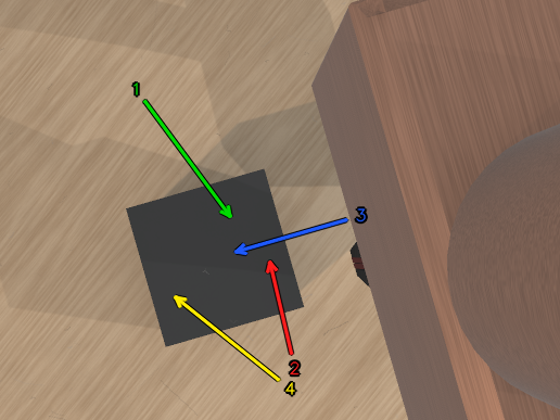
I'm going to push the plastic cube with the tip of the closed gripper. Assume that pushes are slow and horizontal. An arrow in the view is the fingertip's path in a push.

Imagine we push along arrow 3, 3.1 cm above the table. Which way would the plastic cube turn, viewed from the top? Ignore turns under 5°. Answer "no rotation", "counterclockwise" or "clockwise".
no rotation

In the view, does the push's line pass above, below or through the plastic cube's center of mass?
Through it

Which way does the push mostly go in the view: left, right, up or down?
left
